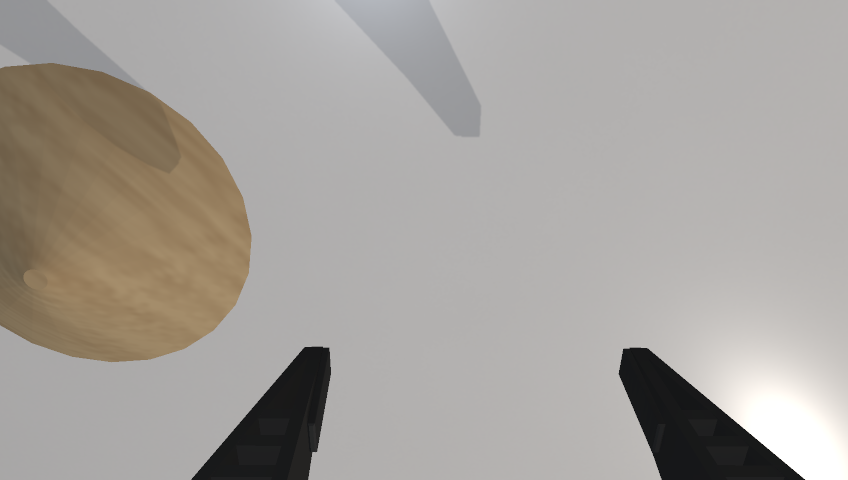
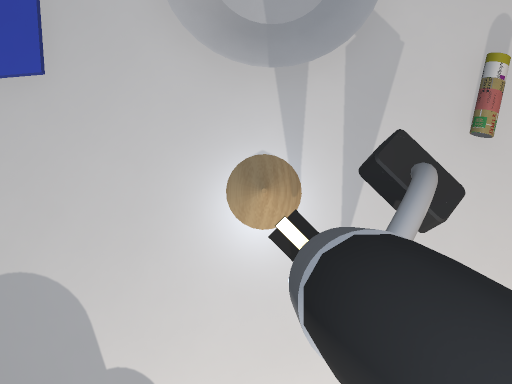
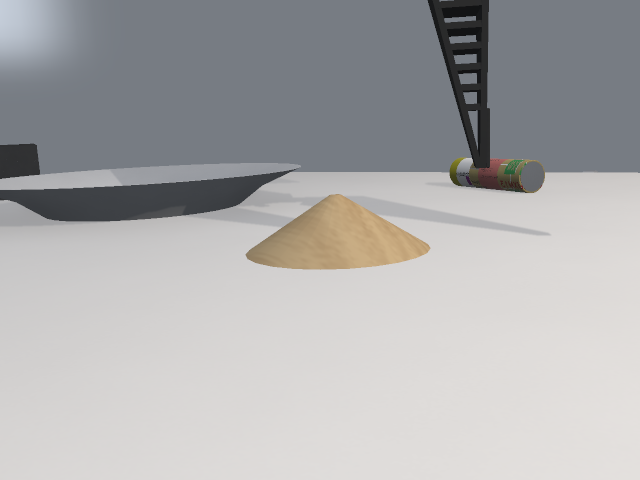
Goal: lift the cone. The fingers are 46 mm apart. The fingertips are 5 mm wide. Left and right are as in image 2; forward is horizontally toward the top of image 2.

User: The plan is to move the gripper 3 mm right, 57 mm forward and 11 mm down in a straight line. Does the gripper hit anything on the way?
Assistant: No.
